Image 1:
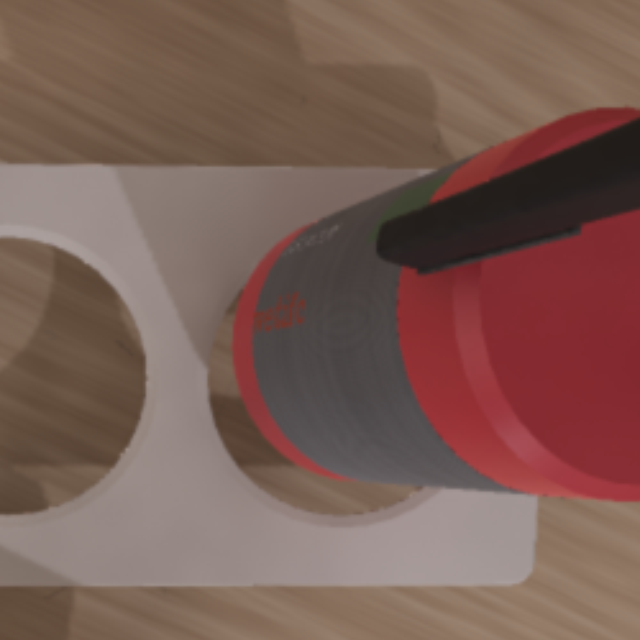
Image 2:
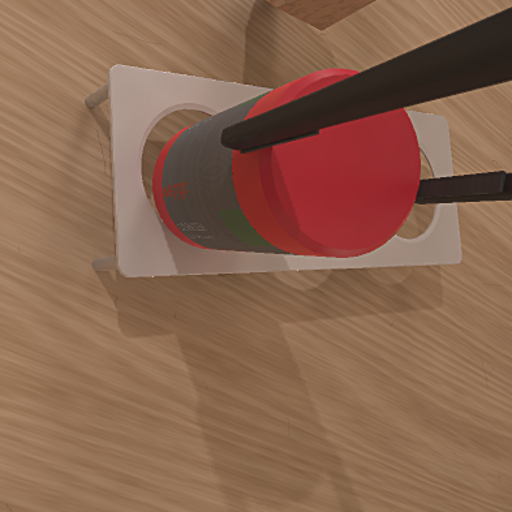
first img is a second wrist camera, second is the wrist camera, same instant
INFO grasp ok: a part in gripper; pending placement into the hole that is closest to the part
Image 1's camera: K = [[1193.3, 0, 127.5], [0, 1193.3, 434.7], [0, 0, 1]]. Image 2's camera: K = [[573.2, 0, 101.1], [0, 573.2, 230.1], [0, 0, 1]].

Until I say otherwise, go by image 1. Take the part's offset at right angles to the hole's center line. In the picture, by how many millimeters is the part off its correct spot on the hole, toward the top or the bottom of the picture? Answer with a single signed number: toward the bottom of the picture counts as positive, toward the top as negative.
-5.6 mm

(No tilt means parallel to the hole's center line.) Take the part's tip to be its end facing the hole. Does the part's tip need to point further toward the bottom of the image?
No

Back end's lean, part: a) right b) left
a

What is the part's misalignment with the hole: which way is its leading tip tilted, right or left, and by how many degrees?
Left, 13 degrees
